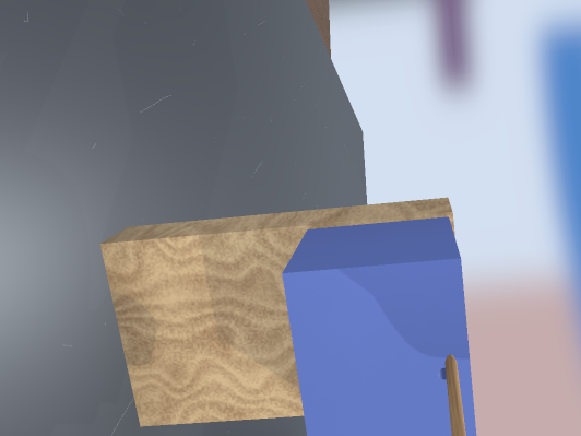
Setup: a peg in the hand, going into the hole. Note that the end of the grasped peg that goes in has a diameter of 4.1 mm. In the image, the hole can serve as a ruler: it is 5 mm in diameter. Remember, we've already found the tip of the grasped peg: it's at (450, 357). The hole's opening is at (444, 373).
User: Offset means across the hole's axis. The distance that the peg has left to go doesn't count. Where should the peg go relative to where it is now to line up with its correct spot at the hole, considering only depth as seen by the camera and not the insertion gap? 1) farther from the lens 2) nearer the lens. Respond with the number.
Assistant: 1
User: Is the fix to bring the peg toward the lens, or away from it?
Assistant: Away from the lens, 11.2 mm.
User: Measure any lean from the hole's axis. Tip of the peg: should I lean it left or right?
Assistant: Left.
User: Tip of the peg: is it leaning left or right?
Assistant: Right.
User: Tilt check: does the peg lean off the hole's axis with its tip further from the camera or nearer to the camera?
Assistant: Nearer
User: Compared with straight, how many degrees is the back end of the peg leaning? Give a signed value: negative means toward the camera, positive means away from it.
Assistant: +4°
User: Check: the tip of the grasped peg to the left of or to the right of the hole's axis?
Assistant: Right
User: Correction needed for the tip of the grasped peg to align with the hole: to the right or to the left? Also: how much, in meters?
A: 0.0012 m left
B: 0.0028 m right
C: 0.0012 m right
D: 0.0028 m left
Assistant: D
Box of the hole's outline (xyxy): [438, 367, 451, 379]
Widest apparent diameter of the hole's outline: 13 px
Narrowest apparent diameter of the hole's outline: 12 px
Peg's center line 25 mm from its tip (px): (457, 420)
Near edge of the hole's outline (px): (444, 367)
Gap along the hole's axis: 0.0062 m
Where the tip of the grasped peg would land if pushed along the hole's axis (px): (448, 346)
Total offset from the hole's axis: 0.0116 m
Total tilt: 5 deg
